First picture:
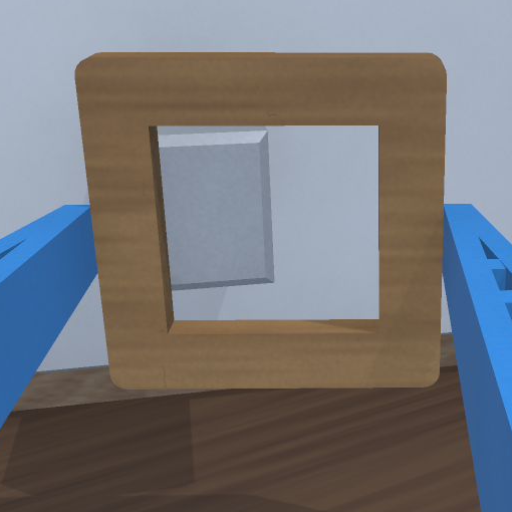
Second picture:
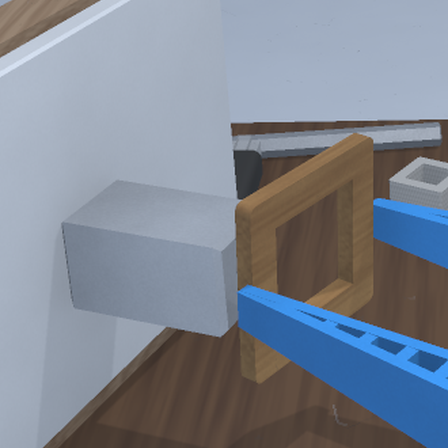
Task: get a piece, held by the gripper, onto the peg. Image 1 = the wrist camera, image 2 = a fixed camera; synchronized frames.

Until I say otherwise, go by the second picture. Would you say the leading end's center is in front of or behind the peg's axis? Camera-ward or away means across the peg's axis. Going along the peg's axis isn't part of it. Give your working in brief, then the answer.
The second picture: leading end at [300, 251], peg at [246, 269]
The first picture: leading end at [272, 222], peg at [191, 216]
Let g be the gap along the axis, d the offset away from the second picture's camera, and s the offset downward in the second picture
s ≈ -7.0 mm
In the second picture it looks 13.1 mm out along the axis: 0.9 g + 0.44 d = 13.1
In the first picture it looks 11.8 mm across the axis (right is positive): 0.82 d - 0.57 s = 11.8
Solving: g = 9.9 mm, d = 9.5 mm
Answer: behind
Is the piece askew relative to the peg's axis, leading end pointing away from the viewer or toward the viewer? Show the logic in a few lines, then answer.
If it were straight, the piece would be seen about 66° from end-on
It's seen about 57° from end-on
Its tail end leans 66 - 57 = 9° toward the viewer, so its leading end points away from the viewer
Answer: away
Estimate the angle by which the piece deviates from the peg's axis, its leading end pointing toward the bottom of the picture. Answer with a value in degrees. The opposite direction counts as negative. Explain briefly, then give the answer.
Leading end at [300, 251]
10 mm back along its center line: [331, 263]
If it were straight, that would be at [335, 257]
The difference has a component of 6.0 px toward the bottom of the picture
At about 3.89 px/mm, that's 6.0 / 3.89 = 1.5 mm
Its tail end leans asin(1.5 / 10) = 9° that way, so its leading end points toward the top of the picture
Answer: -9
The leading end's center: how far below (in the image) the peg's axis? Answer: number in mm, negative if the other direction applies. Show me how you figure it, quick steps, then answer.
Leading end at [300, 251], peg at [246, 269]
Gap along the axis ≈ 10.0 mm
Pushed straight on, it lands at [266, 246]
Its miss has a component of 27.0 px toward the top of the picture
Scale that way ≈ 3.87 px/mm
Offset = 27.0 / 3.87 = 7.0 mm
Answer: -7.0
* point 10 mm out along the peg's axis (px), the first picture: [193, 233]
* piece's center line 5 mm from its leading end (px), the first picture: [268, 233]
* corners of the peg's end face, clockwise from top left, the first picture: [110, 149], [259, 142], [265, 277], [124, 288]
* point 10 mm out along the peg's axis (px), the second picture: [280, 276]
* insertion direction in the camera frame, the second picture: [-0.93, -0.11, 0.35]
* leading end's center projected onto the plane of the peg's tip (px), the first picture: [265, 206]
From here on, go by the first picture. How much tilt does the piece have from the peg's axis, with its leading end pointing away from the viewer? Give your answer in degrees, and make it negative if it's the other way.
-1
